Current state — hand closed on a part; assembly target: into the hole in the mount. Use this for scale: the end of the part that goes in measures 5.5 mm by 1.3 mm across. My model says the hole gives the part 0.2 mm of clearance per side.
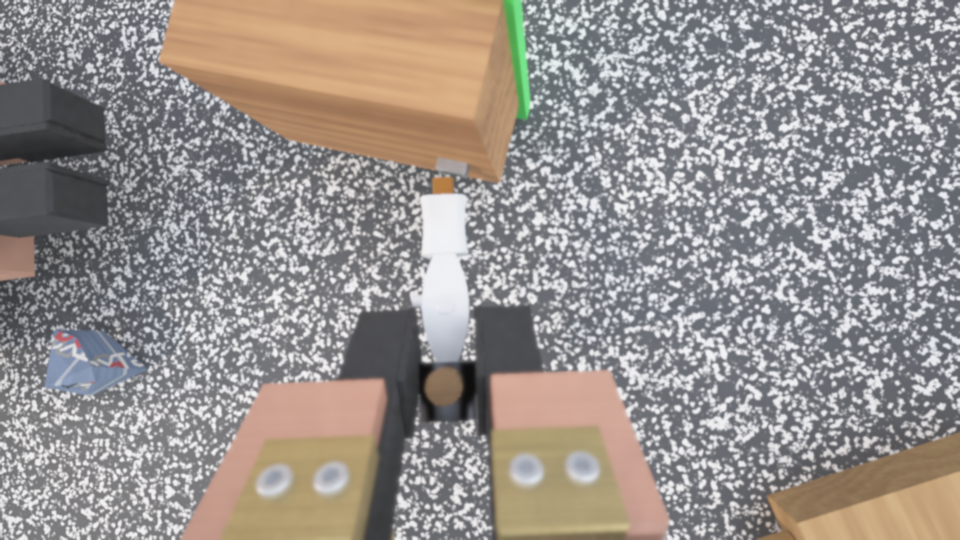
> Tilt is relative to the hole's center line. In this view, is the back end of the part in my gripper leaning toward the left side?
No
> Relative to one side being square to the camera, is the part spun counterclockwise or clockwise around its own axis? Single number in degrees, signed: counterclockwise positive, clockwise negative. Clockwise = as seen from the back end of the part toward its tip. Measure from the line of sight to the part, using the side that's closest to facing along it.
4
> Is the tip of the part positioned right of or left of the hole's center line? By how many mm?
1.9 mm left
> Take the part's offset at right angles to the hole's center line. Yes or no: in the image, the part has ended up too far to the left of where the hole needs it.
Yes
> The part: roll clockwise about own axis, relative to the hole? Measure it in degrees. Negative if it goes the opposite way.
8
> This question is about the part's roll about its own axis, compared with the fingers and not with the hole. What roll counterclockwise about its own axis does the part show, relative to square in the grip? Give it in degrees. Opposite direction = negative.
0
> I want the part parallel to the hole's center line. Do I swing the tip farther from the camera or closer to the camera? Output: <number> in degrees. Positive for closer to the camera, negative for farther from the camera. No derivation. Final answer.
11
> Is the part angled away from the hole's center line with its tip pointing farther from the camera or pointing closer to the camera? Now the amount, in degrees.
11° farther
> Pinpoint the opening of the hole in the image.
(451,173)
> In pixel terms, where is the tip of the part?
(442,177)
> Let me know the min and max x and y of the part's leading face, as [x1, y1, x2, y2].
[432, 176, 453, 179]
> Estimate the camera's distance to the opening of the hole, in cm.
12.6 cm
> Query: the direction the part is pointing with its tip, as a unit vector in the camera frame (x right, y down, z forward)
[-0.04, -0.99, 0.17]
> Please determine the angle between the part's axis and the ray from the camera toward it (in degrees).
69
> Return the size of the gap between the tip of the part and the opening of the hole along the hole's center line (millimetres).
1.6
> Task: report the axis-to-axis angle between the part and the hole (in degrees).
18
